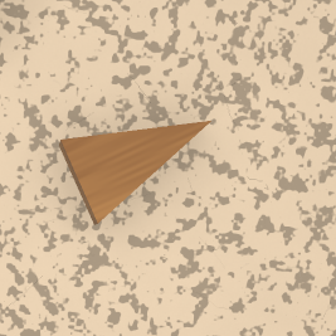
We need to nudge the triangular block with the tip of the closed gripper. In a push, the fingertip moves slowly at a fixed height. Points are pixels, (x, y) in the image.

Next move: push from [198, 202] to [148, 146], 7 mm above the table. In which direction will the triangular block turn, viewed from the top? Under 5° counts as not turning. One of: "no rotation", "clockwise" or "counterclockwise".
counterclockwise
